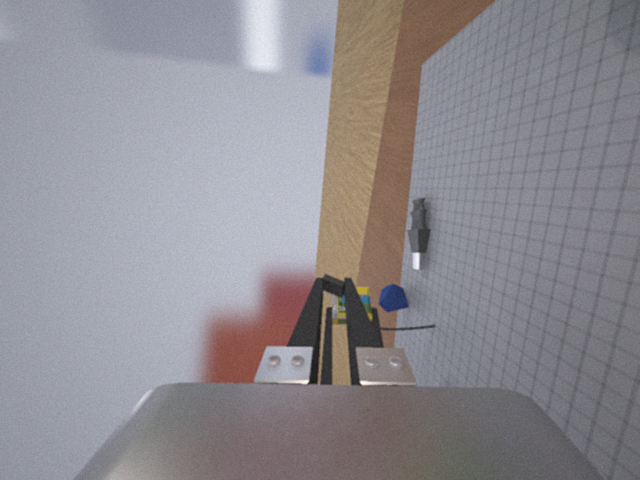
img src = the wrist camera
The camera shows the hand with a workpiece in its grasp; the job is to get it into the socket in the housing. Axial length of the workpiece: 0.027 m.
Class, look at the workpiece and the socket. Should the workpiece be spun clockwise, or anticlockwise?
anticlockwise
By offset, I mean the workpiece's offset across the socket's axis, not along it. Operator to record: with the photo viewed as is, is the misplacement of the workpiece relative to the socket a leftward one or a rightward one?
Leftward
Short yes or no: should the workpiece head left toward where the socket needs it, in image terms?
No
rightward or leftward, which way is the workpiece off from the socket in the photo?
leftward
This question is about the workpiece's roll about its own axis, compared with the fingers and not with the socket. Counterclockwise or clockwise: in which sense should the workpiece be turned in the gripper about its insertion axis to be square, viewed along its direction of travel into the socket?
Counterclockwise
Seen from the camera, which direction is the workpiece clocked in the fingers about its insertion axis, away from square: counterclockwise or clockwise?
clockwise
